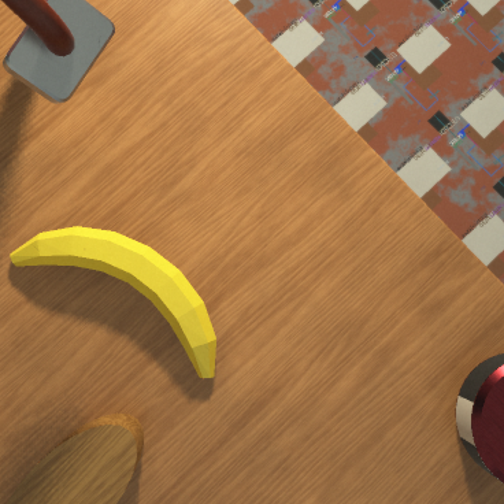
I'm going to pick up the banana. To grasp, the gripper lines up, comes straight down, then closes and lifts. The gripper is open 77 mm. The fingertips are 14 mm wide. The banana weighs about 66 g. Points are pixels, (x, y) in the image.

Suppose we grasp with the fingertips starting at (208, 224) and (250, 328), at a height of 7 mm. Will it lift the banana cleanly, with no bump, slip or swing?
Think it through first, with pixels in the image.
Way in: clear.
Between the pads: nothing. They close 16 mm to the side of it.
Answer: No
